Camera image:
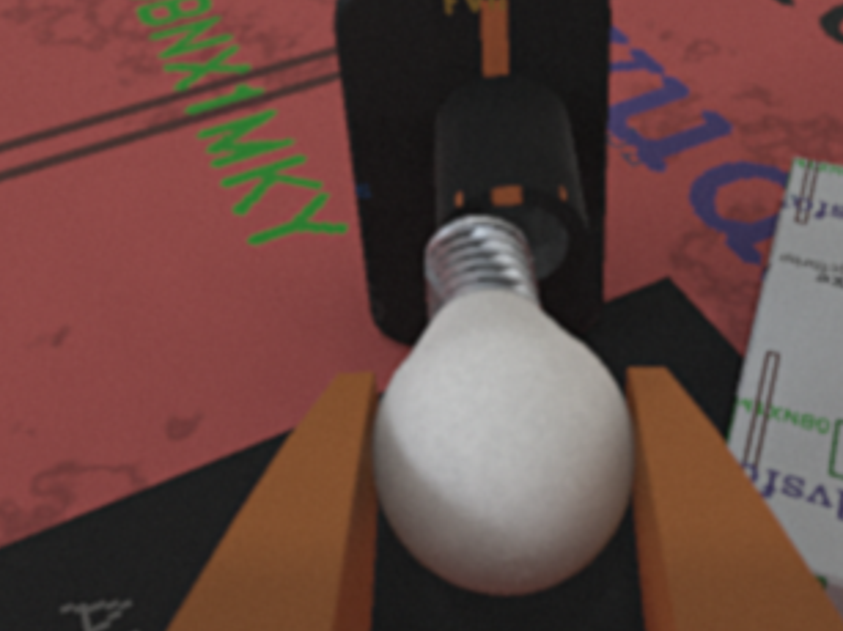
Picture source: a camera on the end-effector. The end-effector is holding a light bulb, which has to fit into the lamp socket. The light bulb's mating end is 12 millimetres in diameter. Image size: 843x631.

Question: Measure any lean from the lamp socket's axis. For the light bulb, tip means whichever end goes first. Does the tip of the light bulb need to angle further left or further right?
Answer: Further right

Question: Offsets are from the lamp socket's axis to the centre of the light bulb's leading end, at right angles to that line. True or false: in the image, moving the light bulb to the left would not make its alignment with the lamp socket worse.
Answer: False

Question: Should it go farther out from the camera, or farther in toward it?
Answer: Farther out from the camera, 0.7 mm.
